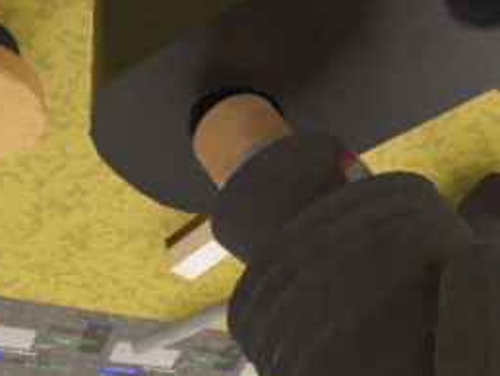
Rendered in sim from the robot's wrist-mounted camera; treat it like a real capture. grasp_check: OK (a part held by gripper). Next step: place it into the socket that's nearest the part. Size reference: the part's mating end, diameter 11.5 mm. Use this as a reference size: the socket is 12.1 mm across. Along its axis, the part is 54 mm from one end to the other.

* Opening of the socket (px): [237, 124]
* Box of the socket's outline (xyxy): [189, 88, 283, 157]
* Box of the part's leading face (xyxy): [194, 94, 270, 163]
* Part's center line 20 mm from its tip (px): [316, 239]
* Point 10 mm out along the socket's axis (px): [242, 182]
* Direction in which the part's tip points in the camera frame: [-0.56, -0.74, 0.37]
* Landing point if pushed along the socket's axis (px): [231, 115]
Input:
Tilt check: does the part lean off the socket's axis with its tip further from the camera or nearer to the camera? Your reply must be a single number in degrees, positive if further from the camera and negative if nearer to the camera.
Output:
-1
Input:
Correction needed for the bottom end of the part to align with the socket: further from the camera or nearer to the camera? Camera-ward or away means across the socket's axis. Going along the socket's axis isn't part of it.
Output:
Further
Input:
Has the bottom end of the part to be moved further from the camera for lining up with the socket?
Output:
Yes
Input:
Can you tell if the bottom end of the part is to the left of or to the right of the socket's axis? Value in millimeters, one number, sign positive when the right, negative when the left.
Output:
-0.6
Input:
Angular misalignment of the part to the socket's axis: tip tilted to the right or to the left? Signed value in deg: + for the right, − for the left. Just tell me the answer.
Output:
-26
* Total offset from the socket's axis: 1.7 mm
